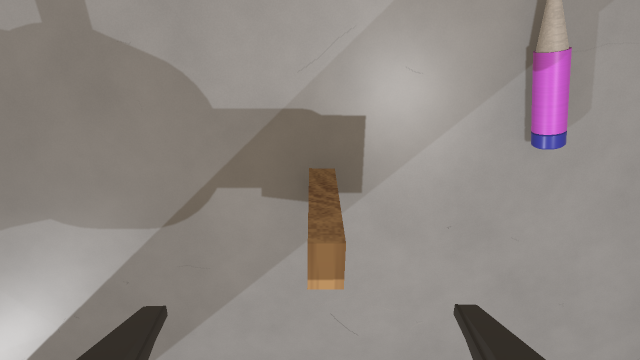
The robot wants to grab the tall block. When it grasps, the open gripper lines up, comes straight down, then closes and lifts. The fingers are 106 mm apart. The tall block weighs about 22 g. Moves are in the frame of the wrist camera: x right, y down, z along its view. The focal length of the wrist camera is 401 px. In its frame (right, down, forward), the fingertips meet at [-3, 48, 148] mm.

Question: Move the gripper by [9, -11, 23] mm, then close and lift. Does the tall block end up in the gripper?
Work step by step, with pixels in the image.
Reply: Open fingertips: [208, 267] and [455, 266]
Their height above the table: 97 mm
Way in: clear.
Between the pads: nothing. They close 5 mm short of it.
Answer: No.

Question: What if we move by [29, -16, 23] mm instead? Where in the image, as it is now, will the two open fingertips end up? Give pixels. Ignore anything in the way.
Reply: [256, 254] and [504, 254]

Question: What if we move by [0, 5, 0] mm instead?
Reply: [167, 323] and [453, 322]

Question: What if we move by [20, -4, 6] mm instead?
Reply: [225, 294] and [501, 293]

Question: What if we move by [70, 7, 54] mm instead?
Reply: [346, 288] and [555, 288]

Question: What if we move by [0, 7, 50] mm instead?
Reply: [205, 291] and [420, 290]

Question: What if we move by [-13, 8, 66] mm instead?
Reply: [190, 284] and [389, 283]

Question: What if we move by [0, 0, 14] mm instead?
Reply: [180, 299] and [442, 297]
